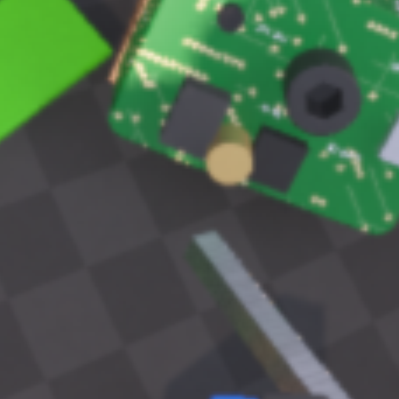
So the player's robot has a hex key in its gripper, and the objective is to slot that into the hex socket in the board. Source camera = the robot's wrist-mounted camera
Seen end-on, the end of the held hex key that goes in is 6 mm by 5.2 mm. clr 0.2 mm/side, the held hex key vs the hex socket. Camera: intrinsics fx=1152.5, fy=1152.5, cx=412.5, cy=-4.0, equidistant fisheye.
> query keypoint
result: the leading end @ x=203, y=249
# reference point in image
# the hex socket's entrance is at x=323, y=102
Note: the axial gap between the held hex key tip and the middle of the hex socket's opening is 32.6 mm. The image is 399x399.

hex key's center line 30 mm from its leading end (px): x=308, y=386

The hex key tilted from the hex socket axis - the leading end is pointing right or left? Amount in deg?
left, 20.9°

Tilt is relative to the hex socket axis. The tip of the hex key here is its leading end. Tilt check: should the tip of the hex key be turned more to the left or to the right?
right
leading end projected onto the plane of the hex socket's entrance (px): x=202, y=141
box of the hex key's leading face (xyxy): [183, 230, 223, 267]

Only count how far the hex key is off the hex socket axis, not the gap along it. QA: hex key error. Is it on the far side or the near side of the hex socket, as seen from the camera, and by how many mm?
Far side, 4.1 mm

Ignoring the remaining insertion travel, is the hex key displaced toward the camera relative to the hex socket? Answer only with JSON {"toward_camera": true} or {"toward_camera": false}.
{"toward_camera": false}

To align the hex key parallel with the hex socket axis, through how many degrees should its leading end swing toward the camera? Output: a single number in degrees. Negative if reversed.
-5.4

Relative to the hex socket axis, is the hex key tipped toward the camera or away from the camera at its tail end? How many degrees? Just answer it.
away, 5.4°
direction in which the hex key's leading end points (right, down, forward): [-0.52, -0.33, 0.79]
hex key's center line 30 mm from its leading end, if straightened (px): x=207, y=390
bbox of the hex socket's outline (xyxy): [305, 84, 342, 120]

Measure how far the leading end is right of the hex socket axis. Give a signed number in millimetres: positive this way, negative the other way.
-19.4
